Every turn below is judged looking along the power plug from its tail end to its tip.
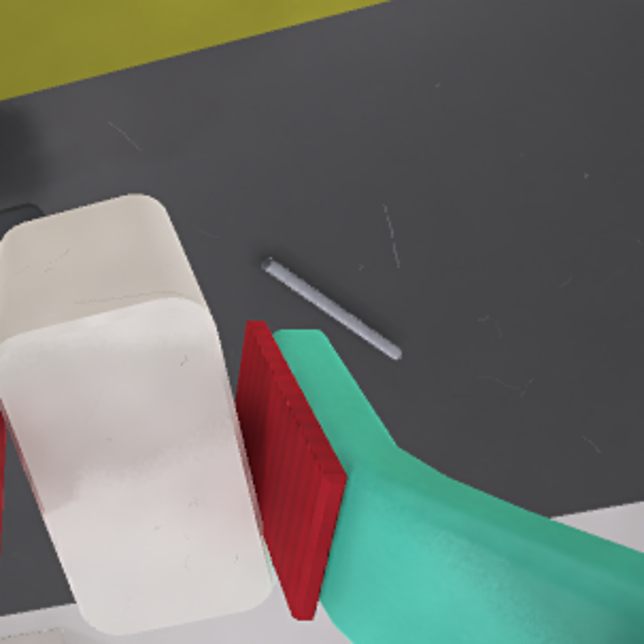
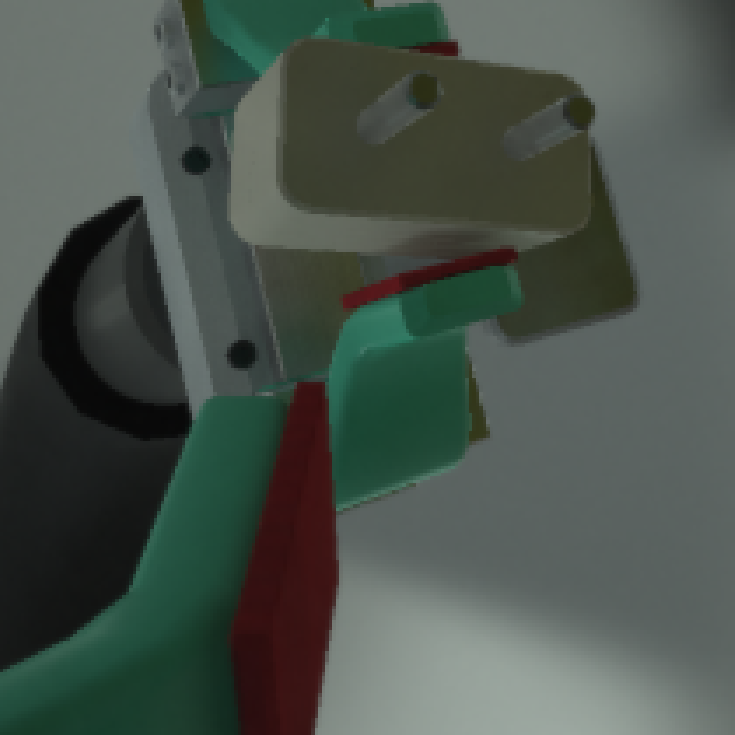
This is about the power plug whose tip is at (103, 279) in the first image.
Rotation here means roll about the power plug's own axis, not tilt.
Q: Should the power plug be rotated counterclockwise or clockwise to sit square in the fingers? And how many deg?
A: clockwise, 16.6 deg
